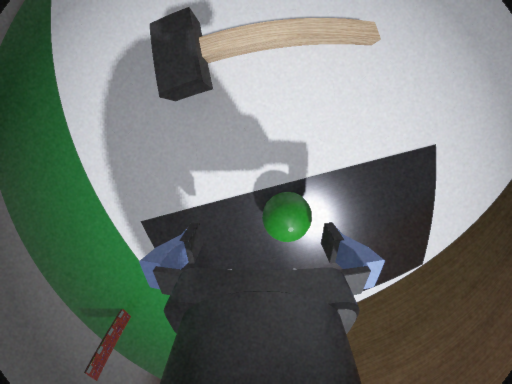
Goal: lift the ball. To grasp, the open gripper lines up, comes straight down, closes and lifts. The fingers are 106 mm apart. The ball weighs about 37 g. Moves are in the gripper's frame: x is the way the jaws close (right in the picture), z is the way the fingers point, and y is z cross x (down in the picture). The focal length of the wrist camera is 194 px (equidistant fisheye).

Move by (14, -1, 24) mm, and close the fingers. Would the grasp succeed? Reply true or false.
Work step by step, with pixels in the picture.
Open fingertips: (221, 221) and (328, 219)
Their height above the table: 27 mm
Way in: clear.
The fingers overlap it by 22 mm from their tips.
Width at the pads: 48 mm
Once gripped, the pads press on it about 10° from head-on.
Weight: about 37 g
Center of mass: (287, 216), 3 mm horizontally from the middle of where it's gripped
The pads can hold that.
Answer: true
